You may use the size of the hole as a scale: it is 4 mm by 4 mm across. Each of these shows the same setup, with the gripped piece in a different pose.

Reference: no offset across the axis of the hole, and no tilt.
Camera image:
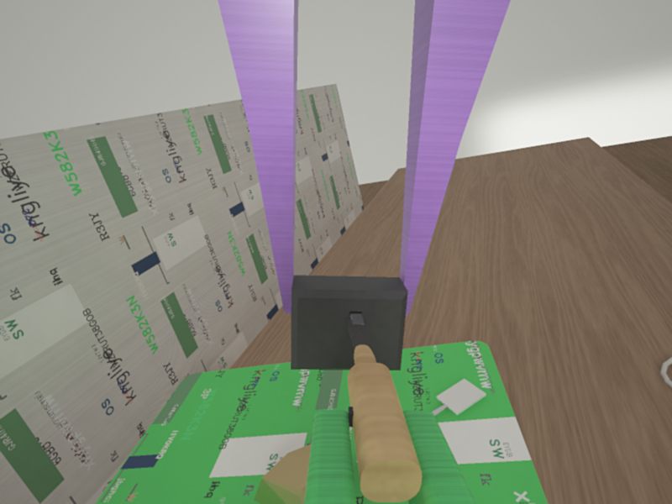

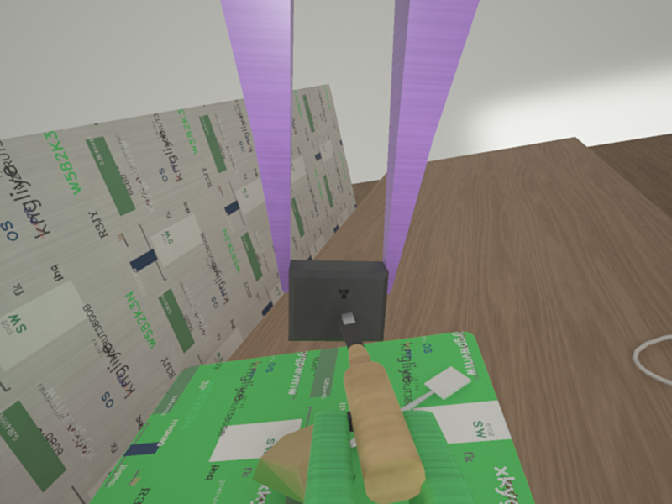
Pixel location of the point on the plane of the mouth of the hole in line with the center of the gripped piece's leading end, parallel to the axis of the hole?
(341, 292)

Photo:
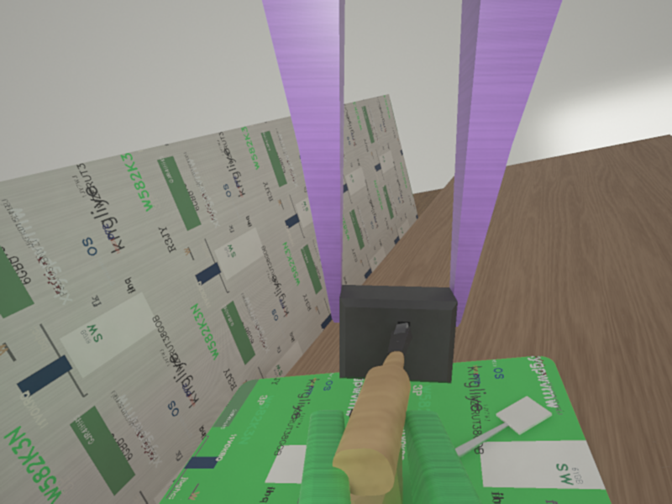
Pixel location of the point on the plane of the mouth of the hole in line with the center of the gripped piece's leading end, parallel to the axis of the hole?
(403, 327)
